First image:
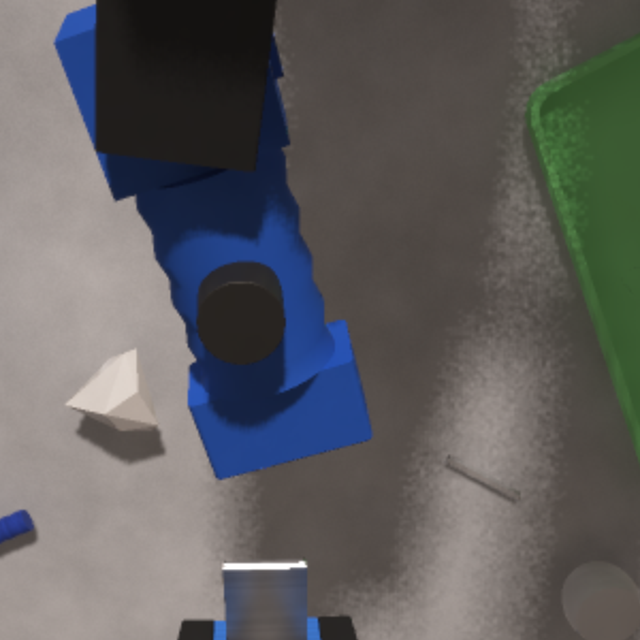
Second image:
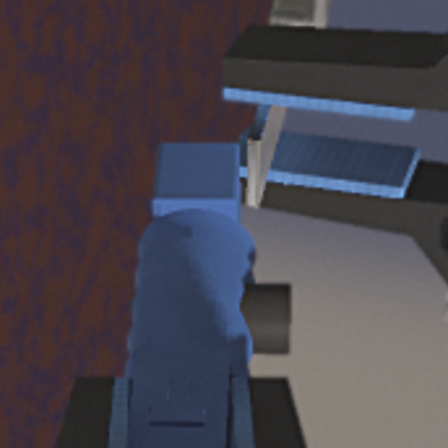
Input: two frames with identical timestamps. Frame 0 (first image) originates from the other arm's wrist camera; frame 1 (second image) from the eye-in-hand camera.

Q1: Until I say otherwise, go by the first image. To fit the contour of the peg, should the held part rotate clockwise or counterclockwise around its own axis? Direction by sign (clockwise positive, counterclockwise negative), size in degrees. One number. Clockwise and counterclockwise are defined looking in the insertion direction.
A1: 0
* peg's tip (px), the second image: (252, 175)
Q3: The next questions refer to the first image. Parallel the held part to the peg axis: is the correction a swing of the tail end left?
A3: no
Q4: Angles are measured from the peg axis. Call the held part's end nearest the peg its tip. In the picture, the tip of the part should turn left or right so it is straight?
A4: left
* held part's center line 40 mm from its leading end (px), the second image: (186, 393)
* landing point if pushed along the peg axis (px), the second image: (218, 149)
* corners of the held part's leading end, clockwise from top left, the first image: (216, 435), (364, 394), (374, 440), (216, 482)
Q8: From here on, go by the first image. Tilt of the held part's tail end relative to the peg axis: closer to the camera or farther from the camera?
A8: closer
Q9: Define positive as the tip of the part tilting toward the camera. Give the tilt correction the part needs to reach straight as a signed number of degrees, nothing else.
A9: 7
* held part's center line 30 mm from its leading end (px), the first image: (229, 241)
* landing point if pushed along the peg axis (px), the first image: (292, 540)
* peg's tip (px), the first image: (264, 561)
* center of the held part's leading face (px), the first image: (291, 437)
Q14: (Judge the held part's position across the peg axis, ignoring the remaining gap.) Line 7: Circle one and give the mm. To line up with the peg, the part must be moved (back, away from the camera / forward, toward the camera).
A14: Forward, toward the camera, 6.1 mm
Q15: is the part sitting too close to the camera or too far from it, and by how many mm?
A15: too far from the camera, 6.1 mm
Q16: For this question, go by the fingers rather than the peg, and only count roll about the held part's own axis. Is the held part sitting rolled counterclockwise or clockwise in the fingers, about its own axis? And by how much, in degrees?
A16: counterclockwise, 3 deg
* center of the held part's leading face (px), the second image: (201, 197)
